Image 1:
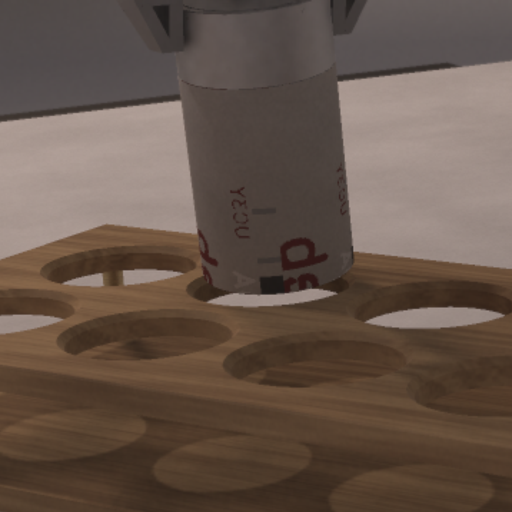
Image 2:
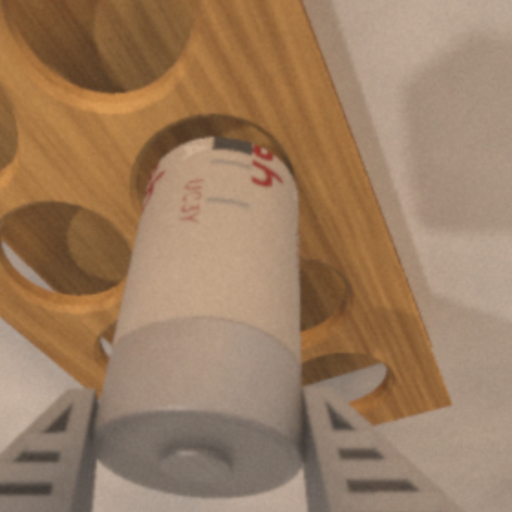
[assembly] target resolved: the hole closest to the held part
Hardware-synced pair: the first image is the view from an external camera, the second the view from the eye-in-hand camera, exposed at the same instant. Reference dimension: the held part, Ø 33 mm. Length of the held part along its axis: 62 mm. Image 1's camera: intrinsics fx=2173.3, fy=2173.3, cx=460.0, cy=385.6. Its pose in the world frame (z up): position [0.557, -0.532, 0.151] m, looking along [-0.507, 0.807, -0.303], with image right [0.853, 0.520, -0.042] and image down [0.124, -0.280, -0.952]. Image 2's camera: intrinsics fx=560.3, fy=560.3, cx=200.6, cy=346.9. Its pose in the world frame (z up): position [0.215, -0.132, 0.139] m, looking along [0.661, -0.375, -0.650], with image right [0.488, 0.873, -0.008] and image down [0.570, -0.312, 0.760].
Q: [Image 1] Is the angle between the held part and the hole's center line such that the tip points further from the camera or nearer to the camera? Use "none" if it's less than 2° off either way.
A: Further
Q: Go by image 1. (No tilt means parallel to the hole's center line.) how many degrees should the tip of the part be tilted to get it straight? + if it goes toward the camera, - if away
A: +7°
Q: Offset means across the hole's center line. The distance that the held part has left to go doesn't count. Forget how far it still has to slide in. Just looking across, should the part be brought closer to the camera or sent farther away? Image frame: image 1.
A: closer
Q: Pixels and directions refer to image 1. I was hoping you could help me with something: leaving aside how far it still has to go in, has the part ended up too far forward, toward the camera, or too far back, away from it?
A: back
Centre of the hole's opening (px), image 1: (271, 283)
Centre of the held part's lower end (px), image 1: (278, 267)
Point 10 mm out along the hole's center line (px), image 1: (267, 238)
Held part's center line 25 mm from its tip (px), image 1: (266, 157)
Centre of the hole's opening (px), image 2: (212, 193)
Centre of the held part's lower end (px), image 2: (221, 202)
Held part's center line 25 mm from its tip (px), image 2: (212, 288)
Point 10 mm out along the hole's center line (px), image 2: (212, 220)
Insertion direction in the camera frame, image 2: [0.01, -0.76, 0.65]
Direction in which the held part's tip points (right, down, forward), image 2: [0.09, -0.81, 0.58]
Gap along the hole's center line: 3.4 mm
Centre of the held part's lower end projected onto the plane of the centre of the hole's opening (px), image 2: (221, 193)
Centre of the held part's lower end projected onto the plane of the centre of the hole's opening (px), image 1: (279, 282)
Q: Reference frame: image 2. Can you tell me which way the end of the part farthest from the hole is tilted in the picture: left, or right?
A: Left
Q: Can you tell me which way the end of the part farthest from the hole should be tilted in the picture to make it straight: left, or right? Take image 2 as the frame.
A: Right
